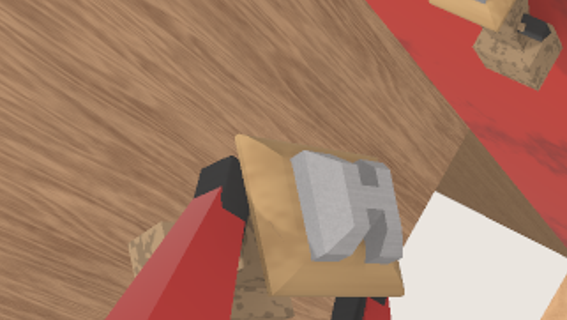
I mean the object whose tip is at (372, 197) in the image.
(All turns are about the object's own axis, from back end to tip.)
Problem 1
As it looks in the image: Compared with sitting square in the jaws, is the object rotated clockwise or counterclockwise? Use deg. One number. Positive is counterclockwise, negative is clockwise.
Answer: 25
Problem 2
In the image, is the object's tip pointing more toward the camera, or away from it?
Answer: Toward
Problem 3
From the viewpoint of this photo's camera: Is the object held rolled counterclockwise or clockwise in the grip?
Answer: Counterclockwise
